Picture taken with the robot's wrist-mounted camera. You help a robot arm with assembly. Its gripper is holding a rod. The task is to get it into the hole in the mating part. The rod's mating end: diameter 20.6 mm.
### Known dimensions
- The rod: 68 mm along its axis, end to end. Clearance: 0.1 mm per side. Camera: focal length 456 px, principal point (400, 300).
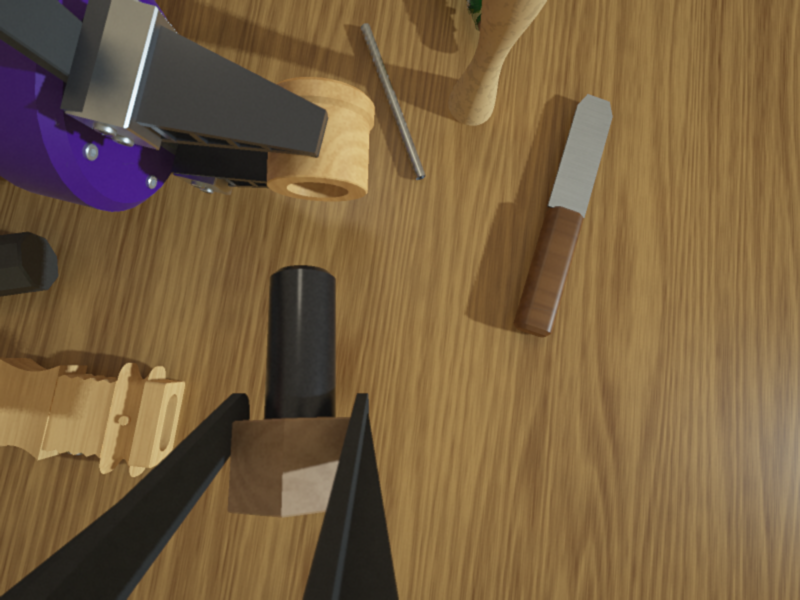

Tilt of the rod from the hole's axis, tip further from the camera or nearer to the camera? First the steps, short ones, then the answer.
If it were straight, the rod would be seen about 87° from end-on
It's seen about 71° from end-on
Its back end leans 87 - 71 = 16° nearer to the camera, so its tip points further from the camera
So: Further
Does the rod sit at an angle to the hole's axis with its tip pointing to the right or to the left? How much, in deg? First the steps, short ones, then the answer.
Tip at (303, 273)
50 mm back along its center line: (299, 437)
If it were straight, that would be at (297, 431)
The difference has a component of 2.7 px to the right
At about 3.37 px/mm, that's 2.7 / 3.37 = 0.8 mm
Its back end leans asin(0.8 / 50) = 1° that way, so its tip points to the left
So: 1° left
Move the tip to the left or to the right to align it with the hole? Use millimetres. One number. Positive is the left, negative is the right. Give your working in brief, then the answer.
Tip at (303, 273), hole at (318, 190)
Gap along the axis ≈ 29.4 mm
Pushed straight in, it lands at (306, 181)
Its miss has a component of 11.7 px to the left
Scale that way ≈ 3.08 px/mm
Offset = 11.7 / 3.08 = 3.8 mm
So: -3.8
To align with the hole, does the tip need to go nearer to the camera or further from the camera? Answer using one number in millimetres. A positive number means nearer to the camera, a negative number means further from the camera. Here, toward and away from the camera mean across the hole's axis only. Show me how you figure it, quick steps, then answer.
Tip at (303, 273), hole at (318, 190)
Gap along the axis ≈ 29.4 mm
Pushed straight in, it lands at (306, 181)
Its miss has a component of 7.7 px nearer to the camera
Scale that way ≈ 0.75 px/mm
Offset = 7.7 / 0.75 = 10.3 mm
So: -10.3
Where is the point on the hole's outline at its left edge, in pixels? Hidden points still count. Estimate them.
(286, 187)
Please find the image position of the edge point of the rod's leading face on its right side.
(329, 274)
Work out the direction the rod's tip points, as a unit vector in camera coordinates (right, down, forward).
[-0.04, -0.96, 0.26]
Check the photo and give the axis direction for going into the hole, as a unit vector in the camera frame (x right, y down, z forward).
[0.03, -1.00, 0.01]
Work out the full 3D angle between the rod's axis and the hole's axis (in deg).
15
